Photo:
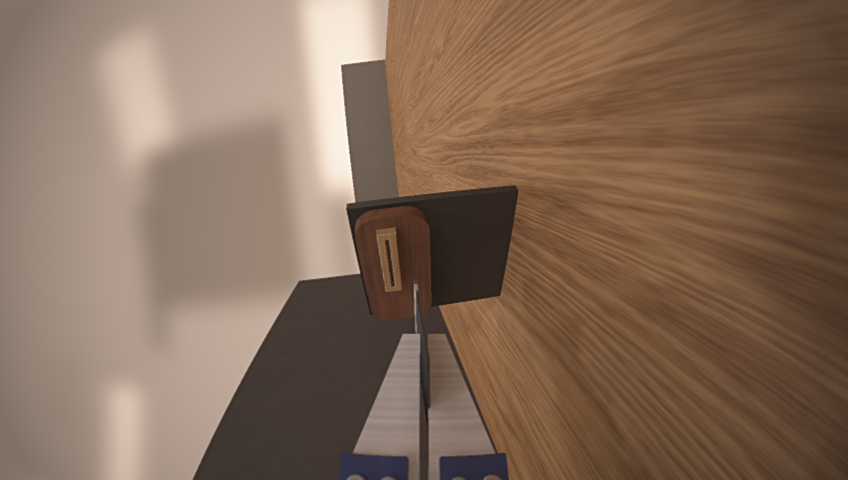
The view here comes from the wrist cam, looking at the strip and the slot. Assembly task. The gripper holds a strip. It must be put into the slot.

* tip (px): (416, 313)
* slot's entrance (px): (390, 265)
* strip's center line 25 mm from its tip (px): (420, 346)
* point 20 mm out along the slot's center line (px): (394, 297)
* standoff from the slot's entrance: 28 mm
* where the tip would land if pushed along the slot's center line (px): (407, 266)
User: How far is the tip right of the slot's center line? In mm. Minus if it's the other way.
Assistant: 8
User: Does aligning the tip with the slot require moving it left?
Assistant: yes
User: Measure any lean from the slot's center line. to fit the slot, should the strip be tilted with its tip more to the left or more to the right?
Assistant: left
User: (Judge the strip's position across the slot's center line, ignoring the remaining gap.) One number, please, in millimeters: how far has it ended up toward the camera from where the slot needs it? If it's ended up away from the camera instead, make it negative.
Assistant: -3 mm
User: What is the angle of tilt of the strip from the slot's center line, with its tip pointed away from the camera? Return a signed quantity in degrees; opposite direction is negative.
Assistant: 25
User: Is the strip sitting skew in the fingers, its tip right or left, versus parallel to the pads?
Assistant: left
